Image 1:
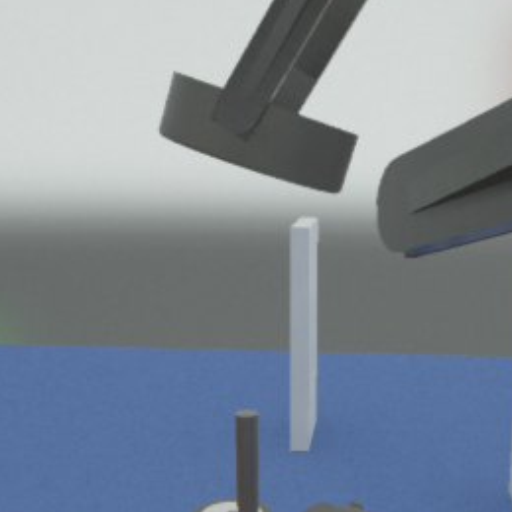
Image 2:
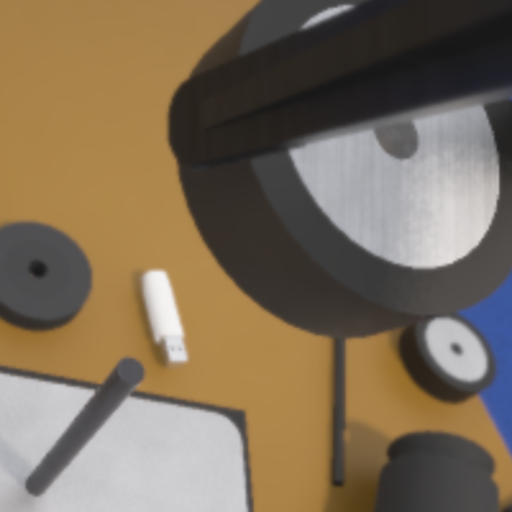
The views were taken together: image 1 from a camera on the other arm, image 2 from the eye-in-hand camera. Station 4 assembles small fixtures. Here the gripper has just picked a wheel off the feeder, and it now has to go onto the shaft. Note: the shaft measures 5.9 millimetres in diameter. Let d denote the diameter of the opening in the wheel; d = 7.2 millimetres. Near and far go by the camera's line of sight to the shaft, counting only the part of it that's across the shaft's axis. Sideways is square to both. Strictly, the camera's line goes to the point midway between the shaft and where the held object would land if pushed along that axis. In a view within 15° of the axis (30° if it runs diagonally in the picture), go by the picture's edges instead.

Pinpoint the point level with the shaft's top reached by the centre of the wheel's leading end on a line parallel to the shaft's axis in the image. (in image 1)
(253,410)

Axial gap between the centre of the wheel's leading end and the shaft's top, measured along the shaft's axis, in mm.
63.1 mm

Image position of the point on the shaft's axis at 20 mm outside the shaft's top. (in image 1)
(245,338)

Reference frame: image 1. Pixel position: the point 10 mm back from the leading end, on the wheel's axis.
(262,123)

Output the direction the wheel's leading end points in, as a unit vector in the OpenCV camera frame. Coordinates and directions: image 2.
[-0.41, 0.25, 0.88]

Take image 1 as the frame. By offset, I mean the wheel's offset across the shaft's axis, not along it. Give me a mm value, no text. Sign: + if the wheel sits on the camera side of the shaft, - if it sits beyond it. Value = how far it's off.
-2.5

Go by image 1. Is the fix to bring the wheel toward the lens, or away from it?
Toward the lens, 2.5 mm.

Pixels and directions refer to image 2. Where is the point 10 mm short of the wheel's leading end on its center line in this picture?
(368,147)

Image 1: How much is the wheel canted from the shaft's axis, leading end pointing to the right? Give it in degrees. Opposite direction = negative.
-17

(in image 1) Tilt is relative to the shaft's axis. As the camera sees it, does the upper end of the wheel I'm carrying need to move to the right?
No

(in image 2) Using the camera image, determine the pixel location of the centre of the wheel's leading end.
(318,176)

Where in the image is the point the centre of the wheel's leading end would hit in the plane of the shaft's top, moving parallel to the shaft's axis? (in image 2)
(145,375)

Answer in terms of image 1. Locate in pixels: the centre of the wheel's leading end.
(250,164)

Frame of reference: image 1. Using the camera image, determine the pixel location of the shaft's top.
(246,413)

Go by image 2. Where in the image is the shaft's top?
(130,370)

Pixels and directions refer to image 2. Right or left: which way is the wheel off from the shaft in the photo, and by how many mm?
Right, 2.8 mm
